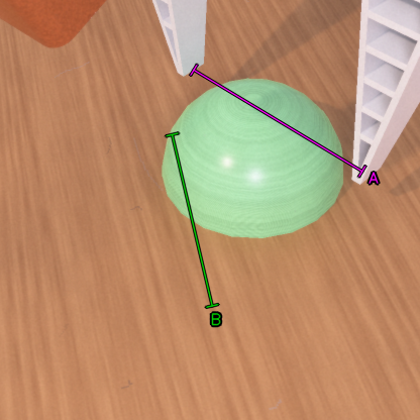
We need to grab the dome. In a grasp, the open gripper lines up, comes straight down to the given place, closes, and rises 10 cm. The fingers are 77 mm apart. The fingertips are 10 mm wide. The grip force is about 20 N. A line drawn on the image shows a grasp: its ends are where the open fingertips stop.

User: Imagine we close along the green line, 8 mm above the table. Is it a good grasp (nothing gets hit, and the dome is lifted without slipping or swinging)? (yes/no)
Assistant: no
